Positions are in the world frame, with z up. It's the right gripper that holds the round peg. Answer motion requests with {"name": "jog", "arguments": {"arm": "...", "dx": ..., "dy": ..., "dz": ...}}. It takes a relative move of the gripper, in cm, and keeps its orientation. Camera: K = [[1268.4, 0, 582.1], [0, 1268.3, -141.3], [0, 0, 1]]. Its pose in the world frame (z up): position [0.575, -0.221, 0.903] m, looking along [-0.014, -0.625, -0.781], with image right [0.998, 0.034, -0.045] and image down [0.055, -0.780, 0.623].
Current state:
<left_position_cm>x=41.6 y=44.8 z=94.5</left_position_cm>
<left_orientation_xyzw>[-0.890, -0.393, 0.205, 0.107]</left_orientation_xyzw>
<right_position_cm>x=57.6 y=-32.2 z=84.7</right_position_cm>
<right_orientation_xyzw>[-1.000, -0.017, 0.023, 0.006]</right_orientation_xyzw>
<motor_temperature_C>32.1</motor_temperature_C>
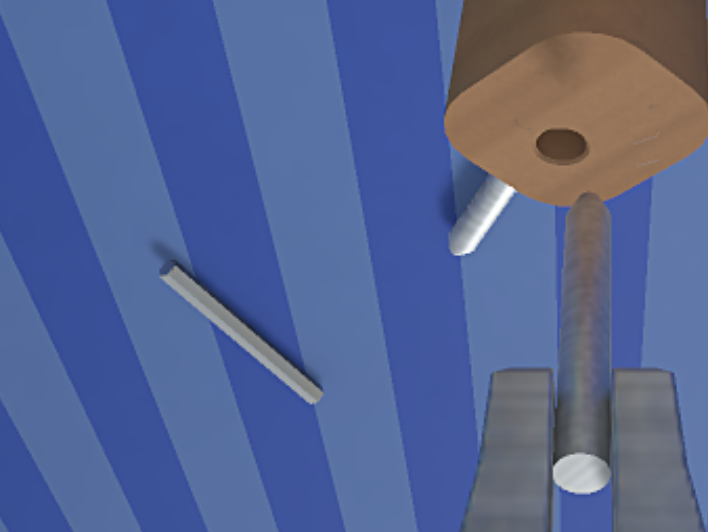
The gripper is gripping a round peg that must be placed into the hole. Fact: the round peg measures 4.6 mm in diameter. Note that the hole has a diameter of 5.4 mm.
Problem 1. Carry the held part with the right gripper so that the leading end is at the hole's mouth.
{"name": "jog", "arguments": {"arm": "right", "dx": -0.3, "dy": 0.0, "dz": -0.7}}
